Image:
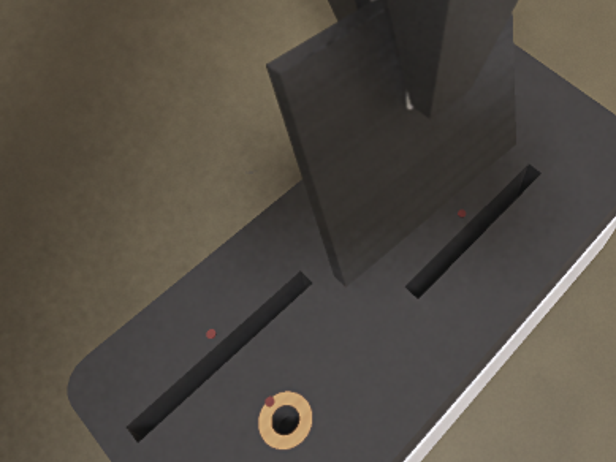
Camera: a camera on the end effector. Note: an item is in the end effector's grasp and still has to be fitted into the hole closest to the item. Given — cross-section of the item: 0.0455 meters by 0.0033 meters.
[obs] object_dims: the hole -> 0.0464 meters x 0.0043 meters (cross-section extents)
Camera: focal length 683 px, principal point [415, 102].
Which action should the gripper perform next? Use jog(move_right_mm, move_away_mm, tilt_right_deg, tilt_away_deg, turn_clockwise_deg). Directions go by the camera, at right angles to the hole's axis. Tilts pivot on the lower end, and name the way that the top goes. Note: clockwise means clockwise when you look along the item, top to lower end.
jog(10.2, 15.5, 12, -12, -2)

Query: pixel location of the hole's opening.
[477, 226]

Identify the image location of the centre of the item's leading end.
[432, 206]

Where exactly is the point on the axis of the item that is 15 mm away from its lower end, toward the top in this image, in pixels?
[423, 149]

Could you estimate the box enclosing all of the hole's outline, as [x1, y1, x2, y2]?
[404, 163, 541, 299]

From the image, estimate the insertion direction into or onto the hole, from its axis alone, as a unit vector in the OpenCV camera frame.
[-0.04, 0.58, 0.82]

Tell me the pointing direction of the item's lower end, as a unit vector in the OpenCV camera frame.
[0.12, 0.76, 0.64]

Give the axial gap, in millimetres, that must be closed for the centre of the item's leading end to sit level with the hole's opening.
36.4 mm

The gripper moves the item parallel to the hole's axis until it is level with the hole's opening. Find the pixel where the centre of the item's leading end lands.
[422, 277]

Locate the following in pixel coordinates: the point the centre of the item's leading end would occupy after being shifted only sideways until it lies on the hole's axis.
[497, 149]
